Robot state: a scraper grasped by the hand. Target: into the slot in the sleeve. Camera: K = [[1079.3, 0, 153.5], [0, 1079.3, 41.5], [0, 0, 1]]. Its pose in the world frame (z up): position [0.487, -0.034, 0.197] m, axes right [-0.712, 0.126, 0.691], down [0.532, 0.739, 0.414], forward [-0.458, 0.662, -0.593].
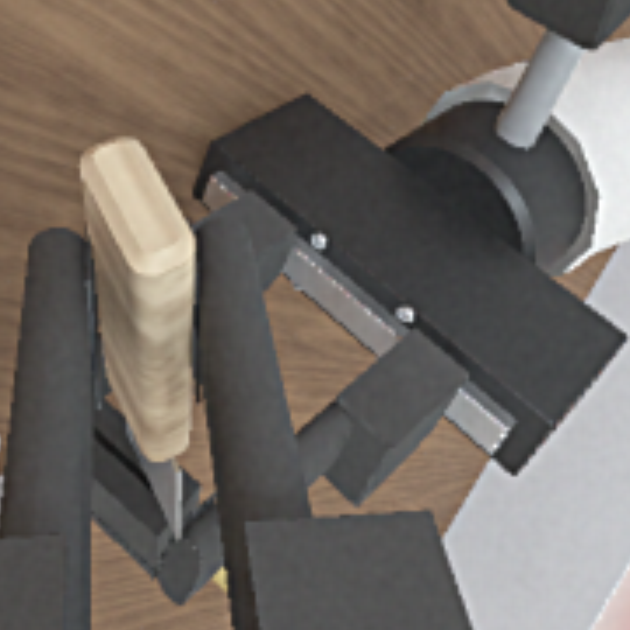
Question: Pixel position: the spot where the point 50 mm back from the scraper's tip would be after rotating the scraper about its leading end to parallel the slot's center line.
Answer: (155, 400)

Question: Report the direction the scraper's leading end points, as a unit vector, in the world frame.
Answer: [-0.04, 0.98, -0.19]

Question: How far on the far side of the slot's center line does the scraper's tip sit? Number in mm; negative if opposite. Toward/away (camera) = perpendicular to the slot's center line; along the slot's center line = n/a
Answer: -8.3

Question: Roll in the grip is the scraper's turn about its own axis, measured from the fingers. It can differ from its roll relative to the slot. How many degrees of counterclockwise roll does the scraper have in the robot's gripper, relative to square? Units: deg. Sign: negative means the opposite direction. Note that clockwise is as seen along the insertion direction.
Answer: 22

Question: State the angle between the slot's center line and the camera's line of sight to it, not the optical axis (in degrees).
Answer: 18°

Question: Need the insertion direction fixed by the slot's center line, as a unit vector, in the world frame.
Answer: [-0.01, 0.98, -0.21]

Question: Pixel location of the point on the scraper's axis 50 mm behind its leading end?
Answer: (147, 402)

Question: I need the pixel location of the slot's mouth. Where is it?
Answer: (112, 449)

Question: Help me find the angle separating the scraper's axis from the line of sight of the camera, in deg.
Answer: 17°

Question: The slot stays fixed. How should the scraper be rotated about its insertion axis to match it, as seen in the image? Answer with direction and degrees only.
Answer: counterclockwise 23 degrees

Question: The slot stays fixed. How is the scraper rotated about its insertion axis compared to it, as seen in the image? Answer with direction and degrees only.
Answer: clockwise 23 degrees

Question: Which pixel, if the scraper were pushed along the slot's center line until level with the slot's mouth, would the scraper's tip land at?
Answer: (151, 486)

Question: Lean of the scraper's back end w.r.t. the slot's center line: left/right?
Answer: left

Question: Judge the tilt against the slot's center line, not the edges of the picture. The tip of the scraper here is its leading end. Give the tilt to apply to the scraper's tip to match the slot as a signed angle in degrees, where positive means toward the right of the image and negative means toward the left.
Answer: -2°

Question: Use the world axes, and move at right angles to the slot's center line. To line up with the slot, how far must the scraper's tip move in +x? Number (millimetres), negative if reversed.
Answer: 0.7

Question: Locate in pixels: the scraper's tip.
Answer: (152, 483)

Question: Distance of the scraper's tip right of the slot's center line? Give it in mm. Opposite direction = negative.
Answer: 8.9

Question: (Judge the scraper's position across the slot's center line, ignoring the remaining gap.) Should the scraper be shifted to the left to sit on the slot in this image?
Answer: Yes

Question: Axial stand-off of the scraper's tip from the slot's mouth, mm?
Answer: 1.8 mm
